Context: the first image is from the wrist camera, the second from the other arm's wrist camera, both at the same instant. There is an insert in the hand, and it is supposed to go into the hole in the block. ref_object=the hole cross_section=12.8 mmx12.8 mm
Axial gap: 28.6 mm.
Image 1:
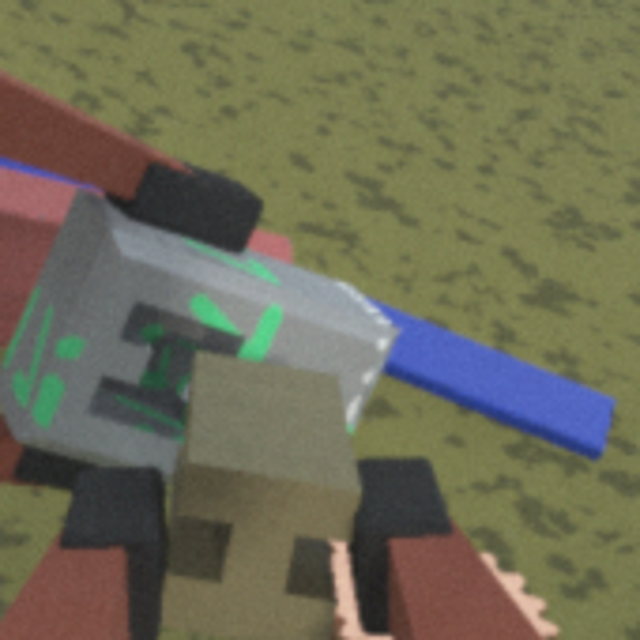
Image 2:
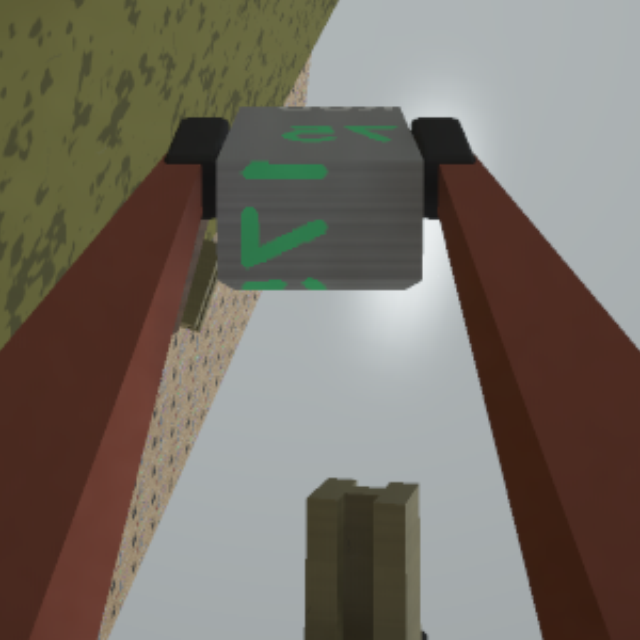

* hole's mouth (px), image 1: [166, 375]
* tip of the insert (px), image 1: [254, 430]
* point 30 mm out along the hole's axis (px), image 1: [258, 504]
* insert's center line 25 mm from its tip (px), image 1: [257, 536]
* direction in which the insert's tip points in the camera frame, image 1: [-0.04, -0.21, 0.98]
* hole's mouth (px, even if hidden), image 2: [319, 263]
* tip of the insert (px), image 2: [364, 490]
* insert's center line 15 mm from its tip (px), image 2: [364, 622]
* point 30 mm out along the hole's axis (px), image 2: [319, 489]
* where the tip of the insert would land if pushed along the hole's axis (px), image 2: [365, 270]
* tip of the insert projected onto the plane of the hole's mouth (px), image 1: [166, 316]
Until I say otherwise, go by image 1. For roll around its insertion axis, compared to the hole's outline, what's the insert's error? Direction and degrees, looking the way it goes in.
Counterclockwise 13°
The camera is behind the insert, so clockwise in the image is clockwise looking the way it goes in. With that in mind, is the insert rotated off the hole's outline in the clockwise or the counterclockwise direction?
It's rotated off in the counterclockwise direction.
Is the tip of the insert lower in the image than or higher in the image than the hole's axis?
higher
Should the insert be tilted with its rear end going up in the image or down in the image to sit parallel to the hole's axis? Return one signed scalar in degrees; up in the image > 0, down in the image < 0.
-7
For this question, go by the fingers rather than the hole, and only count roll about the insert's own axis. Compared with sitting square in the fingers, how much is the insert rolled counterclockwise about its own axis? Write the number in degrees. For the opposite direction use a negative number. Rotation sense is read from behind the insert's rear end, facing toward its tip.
-12
